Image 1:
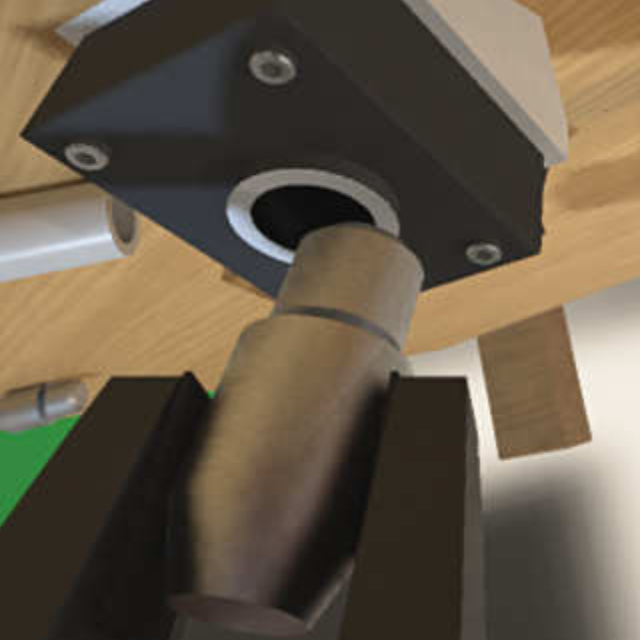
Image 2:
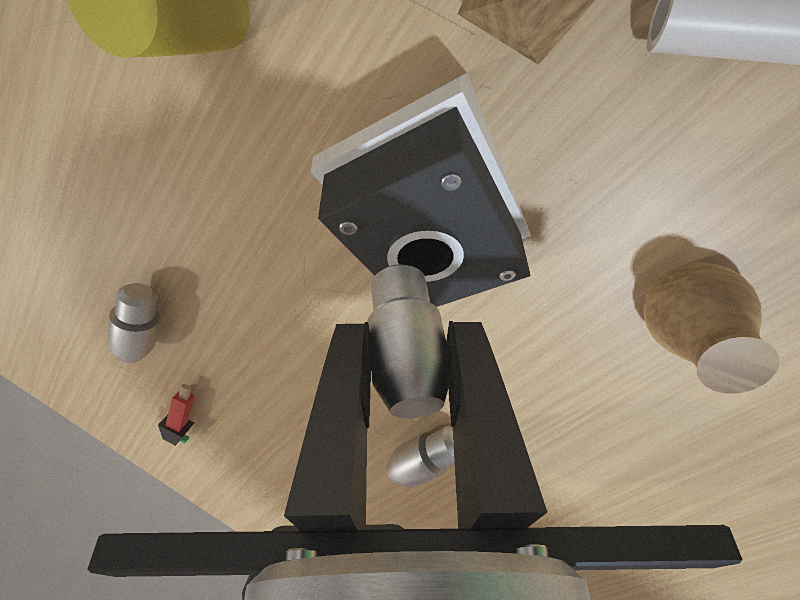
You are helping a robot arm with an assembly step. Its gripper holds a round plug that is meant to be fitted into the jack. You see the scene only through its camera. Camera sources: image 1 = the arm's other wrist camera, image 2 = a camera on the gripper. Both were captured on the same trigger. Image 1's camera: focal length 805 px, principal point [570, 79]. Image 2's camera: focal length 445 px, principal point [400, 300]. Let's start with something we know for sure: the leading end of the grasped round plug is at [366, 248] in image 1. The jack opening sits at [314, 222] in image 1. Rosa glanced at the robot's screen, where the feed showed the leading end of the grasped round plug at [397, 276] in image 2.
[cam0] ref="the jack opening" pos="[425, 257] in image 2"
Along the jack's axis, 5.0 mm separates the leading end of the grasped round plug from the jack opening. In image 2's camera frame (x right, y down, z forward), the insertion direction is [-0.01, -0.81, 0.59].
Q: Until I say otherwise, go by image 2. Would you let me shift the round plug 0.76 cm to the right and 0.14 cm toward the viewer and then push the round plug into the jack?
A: Not yet. Tilt the round plug's tail end 6 degrees to the left, pivoting on its tip. Then make that move, and guide it straight in.
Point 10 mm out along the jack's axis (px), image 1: [294, 295]
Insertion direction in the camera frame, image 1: [0.00, -0.70, 0.72]
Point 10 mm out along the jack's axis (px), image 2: [427, 287]
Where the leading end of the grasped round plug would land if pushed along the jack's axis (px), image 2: [397, 262]
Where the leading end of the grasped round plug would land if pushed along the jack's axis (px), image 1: [374, 213]
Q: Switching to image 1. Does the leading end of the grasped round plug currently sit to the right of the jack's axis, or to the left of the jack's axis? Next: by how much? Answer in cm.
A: Right, 0.66 cm
